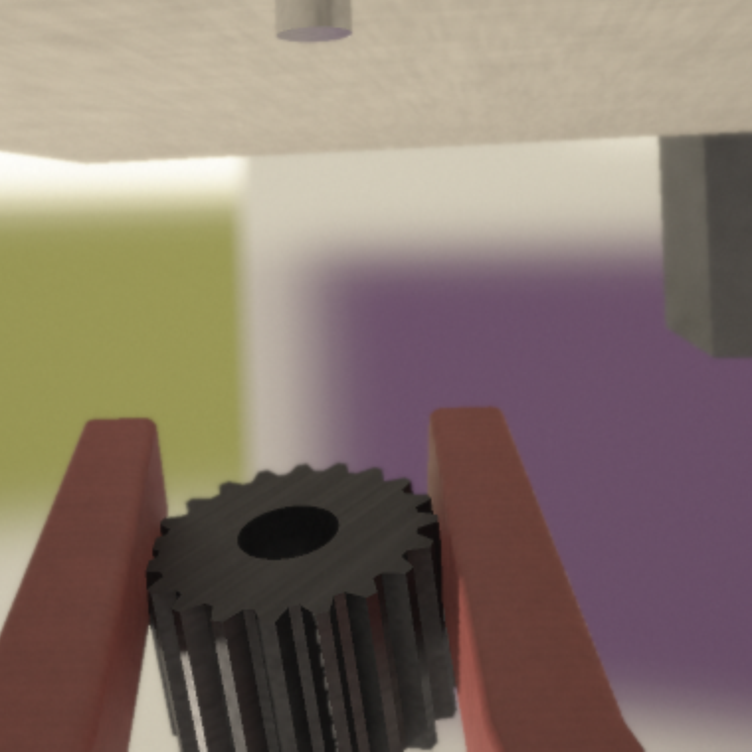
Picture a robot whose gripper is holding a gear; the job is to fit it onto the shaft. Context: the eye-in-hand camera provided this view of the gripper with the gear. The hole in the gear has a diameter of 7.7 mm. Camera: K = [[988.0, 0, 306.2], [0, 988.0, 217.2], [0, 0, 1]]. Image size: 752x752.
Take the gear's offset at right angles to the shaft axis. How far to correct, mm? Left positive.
-3.2 mm
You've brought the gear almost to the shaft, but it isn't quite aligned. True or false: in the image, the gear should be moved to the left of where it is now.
False
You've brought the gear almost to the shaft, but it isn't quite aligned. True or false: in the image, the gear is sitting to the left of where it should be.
True
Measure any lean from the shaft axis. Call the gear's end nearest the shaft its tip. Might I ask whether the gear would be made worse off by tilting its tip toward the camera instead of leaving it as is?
Yes
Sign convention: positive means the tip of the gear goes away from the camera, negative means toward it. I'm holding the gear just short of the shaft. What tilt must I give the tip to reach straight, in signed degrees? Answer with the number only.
12
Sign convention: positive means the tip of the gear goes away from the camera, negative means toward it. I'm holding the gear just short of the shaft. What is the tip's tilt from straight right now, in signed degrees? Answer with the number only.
-12
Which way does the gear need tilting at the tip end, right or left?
Right
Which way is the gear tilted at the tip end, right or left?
Left
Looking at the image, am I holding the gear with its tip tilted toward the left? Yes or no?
Yes
